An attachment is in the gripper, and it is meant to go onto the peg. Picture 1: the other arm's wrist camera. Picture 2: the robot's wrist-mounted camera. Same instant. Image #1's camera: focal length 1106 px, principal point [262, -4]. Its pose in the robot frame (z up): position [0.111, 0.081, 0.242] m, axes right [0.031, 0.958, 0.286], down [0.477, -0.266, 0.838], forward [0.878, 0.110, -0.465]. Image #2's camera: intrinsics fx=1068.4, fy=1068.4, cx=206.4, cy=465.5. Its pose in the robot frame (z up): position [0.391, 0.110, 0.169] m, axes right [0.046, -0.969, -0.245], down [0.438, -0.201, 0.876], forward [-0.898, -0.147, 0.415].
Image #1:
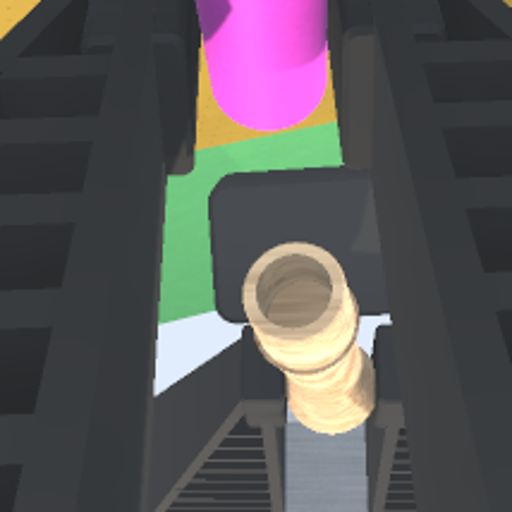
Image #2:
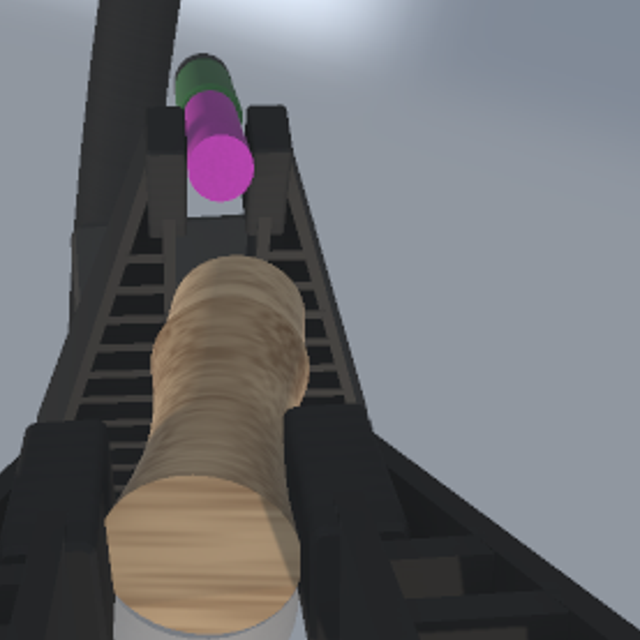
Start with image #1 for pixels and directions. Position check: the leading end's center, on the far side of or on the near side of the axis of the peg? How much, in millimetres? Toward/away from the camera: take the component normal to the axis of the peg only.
2.2 mm to the near side
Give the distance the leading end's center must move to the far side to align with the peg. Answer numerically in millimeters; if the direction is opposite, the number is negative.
+2.2
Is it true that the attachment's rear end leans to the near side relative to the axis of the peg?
Yes
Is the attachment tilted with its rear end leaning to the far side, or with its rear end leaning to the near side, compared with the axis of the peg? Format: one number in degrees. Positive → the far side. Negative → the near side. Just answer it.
-7
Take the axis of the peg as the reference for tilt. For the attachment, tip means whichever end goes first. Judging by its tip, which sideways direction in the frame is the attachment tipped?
Left
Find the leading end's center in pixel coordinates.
[293, 290]
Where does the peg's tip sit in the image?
[268, 77]
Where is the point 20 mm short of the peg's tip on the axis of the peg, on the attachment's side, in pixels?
[275, 156]
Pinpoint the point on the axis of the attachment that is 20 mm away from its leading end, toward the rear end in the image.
[313, 338]
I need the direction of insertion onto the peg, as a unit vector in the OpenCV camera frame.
[-0.04, -0.51, -0.86]
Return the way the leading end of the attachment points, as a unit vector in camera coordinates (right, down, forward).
[-0.18, -0.59, -0.78]
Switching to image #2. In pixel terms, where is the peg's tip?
[220, 168]
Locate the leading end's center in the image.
[238, 316]
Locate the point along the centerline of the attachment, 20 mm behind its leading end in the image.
[223, 408]
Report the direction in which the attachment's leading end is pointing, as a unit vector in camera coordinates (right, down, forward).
[0.10, -0.57, 0.82]
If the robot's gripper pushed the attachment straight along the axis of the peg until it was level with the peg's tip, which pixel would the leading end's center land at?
[213, 181]
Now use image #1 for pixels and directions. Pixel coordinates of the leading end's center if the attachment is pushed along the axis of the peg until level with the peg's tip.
[281, 96]
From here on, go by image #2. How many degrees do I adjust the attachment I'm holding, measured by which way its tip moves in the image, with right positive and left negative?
-8°
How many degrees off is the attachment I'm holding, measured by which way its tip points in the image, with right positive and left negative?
8°
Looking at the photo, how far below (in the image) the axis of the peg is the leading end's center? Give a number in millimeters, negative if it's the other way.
+2.2
